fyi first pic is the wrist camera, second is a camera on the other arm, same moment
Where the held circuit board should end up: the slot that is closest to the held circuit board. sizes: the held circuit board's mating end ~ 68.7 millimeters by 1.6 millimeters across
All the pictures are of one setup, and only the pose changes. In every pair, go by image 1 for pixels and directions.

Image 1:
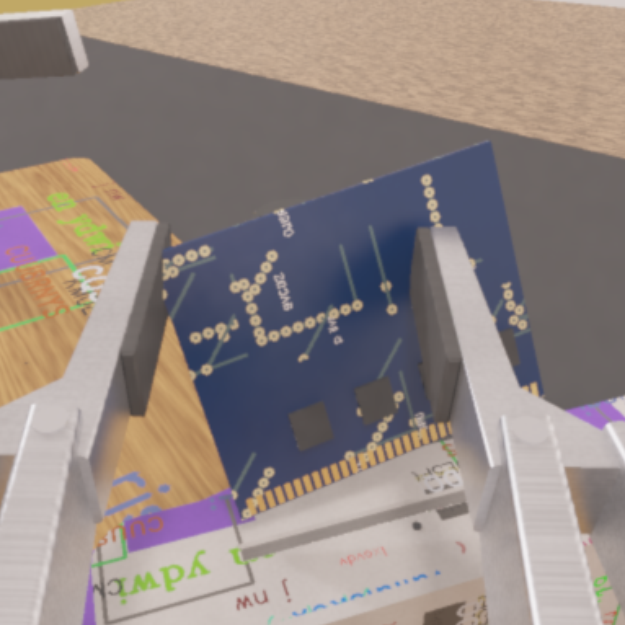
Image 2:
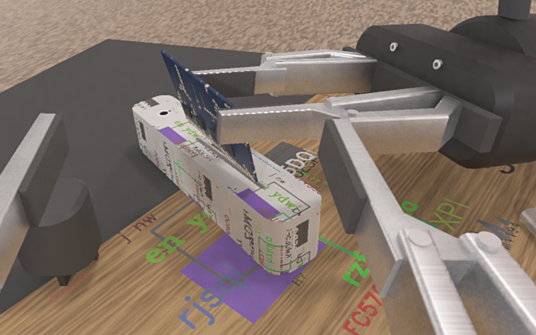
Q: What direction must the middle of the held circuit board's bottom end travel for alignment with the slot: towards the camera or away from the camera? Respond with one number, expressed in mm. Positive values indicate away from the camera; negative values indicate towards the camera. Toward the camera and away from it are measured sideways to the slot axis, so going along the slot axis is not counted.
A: -4.1
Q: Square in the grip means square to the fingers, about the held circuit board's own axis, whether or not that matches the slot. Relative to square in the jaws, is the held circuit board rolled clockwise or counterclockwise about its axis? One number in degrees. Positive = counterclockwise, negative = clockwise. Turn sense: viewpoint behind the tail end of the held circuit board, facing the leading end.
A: +15.6
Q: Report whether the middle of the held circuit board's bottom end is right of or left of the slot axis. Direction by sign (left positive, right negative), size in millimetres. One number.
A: +2.5

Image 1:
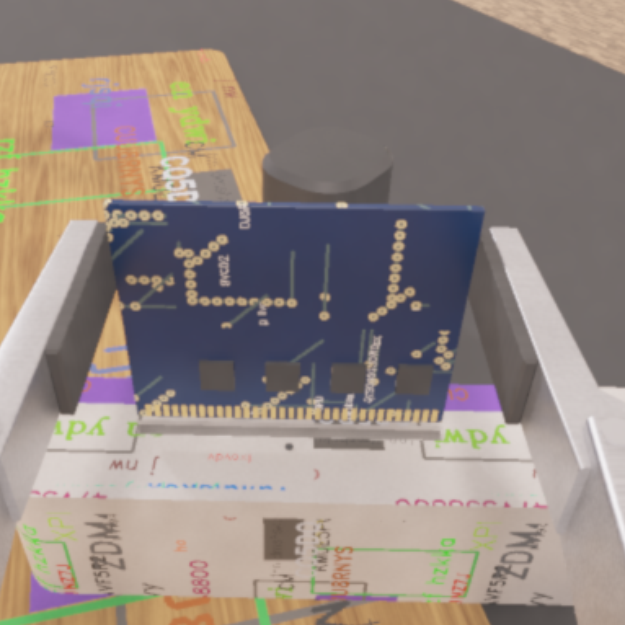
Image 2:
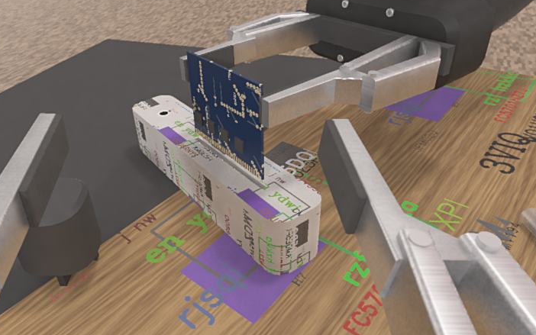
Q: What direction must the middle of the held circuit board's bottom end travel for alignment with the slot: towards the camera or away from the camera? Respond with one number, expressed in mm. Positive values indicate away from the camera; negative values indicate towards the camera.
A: 0.0
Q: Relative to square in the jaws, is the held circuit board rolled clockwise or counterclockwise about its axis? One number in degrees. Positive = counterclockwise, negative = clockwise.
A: 0.0
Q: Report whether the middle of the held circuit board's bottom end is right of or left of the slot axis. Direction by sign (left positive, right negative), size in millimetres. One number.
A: 0.0

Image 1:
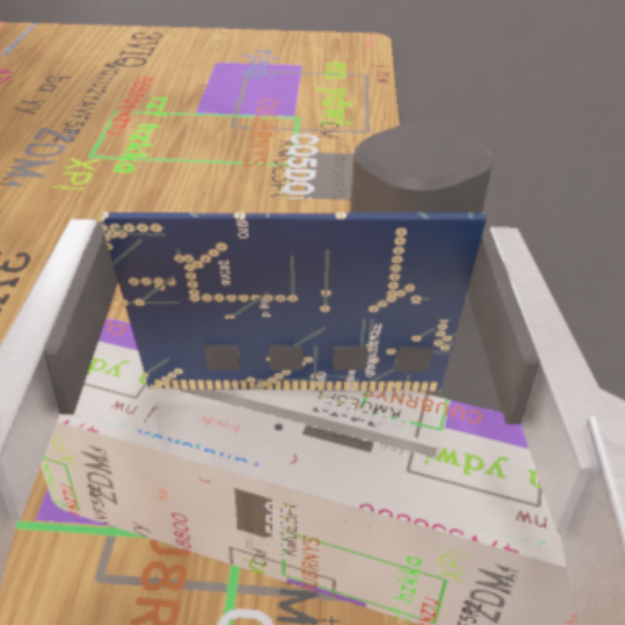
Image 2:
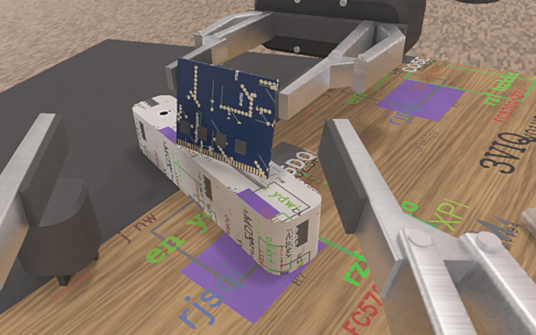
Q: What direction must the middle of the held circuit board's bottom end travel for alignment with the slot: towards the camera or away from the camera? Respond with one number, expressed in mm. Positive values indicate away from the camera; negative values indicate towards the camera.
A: -5.4
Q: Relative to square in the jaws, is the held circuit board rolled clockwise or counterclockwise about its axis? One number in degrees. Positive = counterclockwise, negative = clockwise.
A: +0.1
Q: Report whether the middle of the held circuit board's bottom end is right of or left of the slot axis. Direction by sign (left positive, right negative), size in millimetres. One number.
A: -1.9

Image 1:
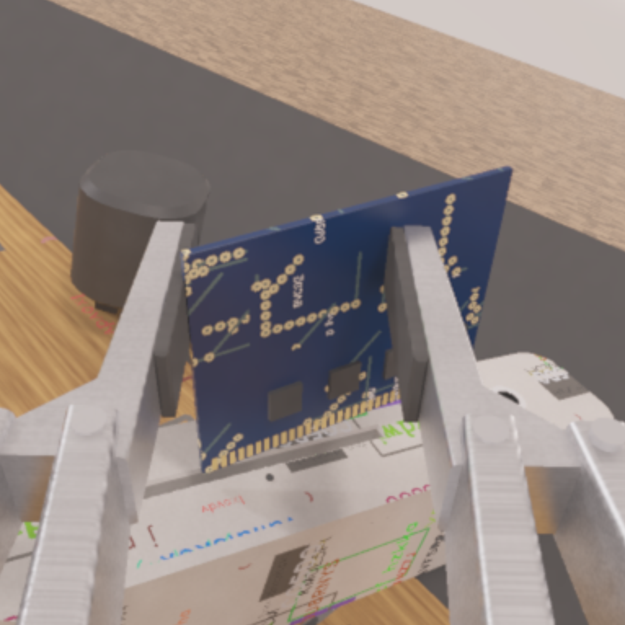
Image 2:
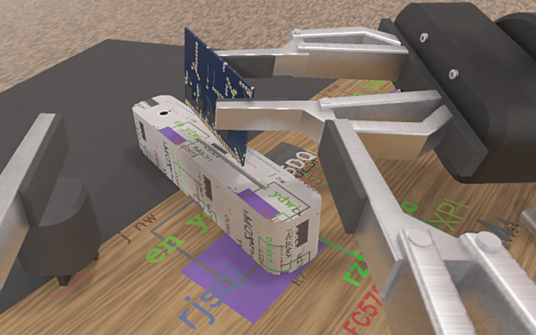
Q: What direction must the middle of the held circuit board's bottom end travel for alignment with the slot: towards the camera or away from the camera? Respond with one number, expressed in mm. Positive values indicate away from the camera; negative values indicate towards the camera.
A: -11.0
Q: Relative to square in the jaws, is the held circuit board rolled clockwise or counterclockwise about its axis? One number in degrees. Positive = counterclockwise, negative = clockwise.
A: +27.7
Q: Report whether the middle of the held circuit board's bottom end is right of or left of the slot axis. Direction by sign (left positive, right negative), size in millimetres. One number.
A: -14.8

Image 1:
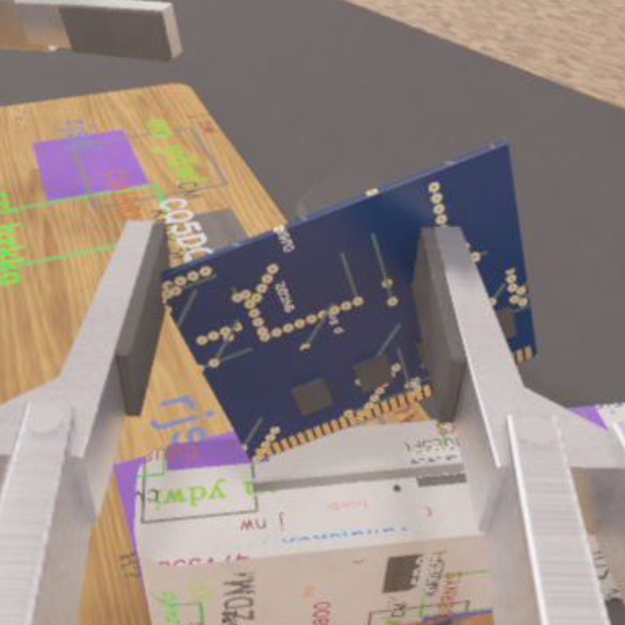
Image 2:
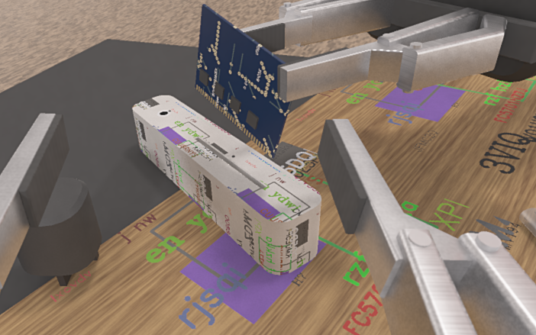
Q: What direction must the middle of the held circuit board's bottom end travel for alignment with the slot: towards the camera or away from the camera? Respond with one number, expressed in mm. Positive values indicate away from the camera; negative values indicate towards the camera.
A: +4.0
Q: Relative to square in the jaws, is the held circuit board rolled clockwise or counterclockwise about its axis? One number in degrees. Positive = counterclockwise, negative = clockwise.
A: +13.1
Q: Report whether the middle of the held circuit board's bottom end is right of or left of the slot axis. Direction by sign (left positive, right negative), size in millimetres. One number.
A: +2.0
